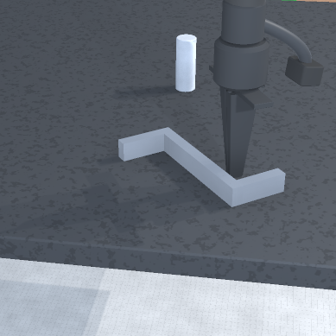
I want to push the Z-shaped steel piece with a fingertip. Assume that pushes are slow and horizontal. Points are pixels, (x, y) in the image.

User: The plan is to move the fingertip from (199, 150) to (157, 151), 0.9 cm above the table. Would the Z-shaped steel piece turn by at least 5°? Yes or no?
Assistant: Yes
